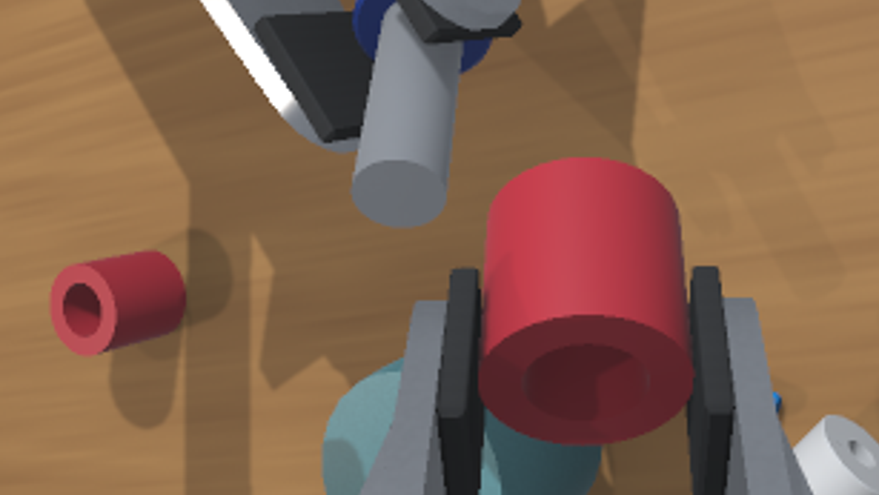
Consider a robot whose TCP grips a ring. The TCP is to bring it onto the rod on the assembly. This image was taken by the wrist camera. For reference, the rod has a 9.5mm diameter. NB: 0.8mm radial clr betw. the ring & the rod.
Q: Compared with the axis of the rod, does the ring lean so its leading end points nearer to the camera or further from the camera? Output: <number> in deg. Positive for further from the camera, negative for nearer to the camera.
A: -2
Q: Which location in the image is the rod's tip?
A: (399, 194)
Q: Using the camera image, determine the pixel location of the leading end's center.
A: (583, 224)
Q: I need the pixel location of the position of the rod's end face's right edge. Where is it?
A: (446, 197)
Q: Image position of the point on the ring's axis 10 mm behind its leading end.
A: (585, 303)
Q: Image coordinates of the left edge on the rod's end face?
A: (351, 191)
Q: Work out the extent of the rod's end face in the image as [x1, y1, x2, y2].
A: [351, 159, 446, 227]
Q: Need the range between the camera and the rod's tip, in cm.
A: 13.3 cm
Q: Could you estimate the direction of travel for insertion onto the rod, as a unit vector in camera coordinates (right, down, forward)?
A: [-0.03, -0.65, 0.76]
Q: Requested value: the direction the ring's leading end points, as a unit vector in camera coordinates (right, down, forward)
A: [-0.04, -0.68, 0.74]
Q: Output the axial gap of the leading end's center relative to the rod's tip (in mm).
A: 4.7 mm
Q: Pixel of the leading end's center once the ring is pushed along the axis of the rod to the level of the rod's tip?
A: (583, 191)
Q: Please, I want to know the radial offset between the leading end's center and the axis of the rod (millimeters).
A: 18.5 mm
